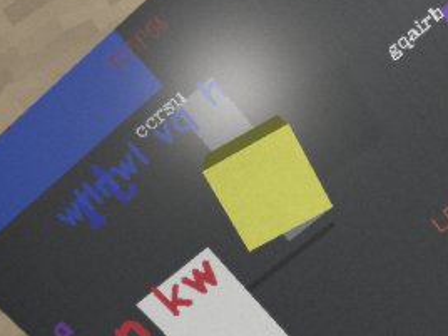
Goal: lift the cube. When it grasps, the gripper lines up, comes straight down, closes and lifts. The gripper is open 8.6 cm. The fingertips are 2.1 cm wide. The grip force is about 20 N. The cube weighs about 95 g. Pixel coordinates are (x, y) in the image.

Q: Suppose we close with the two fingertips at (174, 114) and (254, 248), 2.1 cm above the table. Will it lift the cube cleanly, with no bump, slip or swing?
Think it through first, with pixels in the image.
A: Way in: clear.
The fingers overlap it by 2.7 cm from their tips.
Width at the pads: 4.7 cm
Once gripped, the pads press on it head-on.
Weight: about 95 g
Center of mass: (264, 179), 2.1 cm horizontally from the middle of where it's gripped
The pads can hold that.
Answer: Yes.
